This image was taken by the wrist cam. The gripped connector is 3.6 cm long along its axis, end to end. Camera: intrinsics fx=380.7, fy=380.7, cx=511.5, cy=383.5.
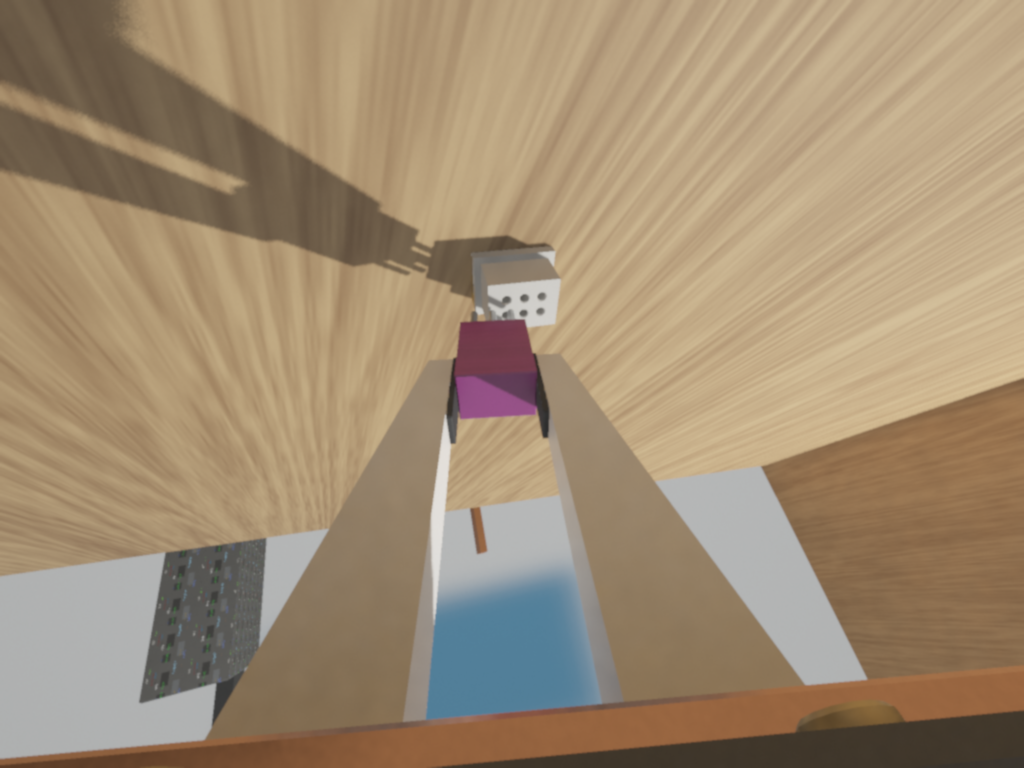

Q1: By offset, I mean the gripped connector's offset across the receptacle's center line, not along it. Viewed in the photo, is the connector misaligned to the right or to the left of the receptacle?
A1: Left

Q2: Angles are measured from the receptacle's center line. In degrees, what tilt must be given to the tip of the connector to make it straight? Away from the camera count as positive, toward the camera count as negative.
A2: -13.7°

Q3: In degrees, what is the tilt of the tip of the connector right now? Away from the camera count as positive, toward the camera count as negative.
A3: +13.7°

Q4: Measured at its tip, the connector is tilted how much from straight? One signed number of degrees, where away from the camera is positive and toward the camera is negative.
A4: +13.7°

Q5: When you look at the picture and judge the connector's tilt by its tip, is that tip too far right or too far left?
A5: The tip is too far right.

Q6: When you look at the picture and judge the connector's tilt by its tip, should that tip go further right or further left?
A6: The tip should go further left.

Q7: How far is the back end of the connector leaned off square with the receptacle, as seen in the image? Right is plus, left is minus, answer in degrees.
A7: -5.2°
